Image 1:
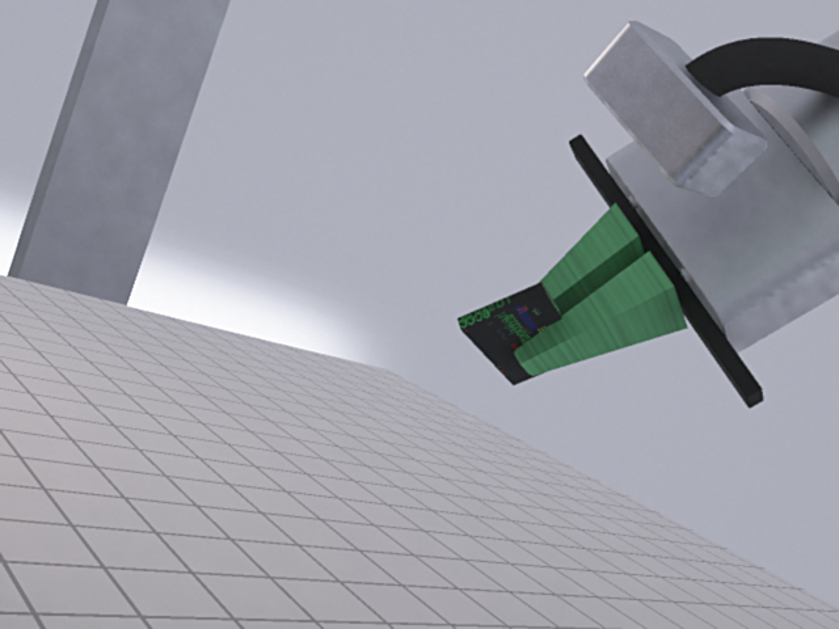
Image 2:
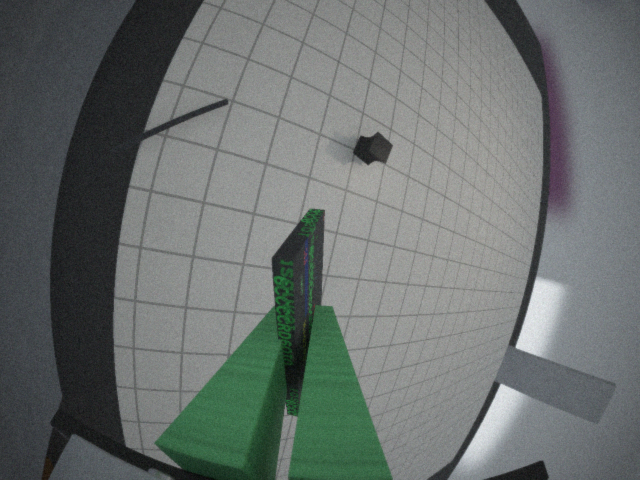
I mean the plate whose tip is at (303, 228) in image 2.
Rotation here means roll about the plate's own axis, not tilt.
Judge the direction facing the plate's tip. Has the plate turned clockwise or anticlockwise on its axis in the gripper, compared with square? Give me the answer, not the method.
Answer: clockwise
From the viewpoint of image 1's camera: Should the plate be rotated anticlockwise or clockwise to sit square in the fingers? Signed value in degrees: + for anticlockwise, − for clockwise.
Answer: 9.3
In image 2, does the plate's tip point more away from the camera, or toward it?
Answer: toward
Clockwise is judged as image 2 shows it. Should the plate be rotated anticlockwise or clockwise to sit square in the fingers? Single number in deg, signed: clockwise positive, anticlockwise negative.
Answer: -9.3
